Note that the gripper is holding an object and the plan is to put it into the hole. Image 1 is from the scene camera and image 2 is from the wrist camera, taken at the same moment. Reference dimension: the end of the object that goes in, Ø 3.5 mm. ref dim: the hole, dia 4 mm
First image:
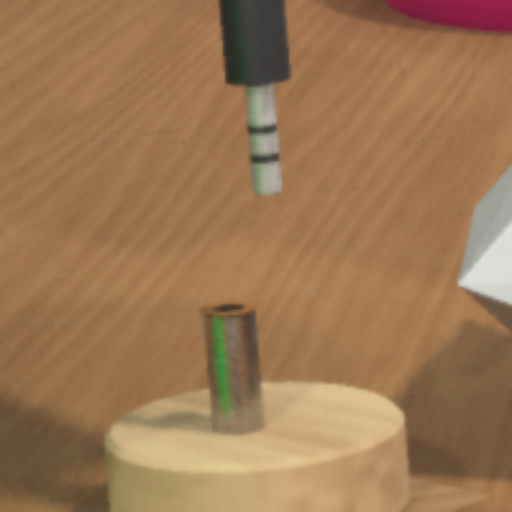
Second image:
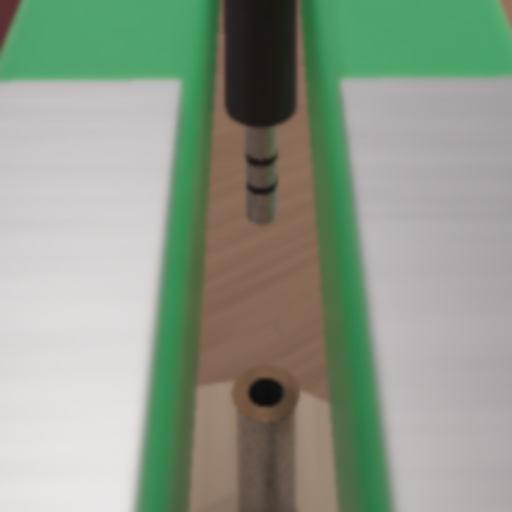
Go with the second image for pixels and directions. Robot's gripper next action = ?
Shift the object 8.5 mm to the near side. Then guide it straight in.
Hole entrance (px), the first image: (228, 308)
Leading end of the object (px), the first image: (267, 195)
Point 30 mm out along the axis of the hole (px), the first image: (208, 66)
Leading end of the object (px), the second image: (261, 218)
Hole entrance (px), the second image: (265, 392)
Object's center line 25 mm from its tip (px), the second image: (260, 14)
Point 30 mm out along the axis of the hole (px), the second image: (264, 145)
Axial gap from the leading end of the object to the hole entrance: 14.9 mm
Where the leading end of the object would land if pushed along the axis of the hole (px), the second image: (262, 331)
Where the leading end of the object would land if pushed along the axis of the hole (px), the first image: (277, 316)
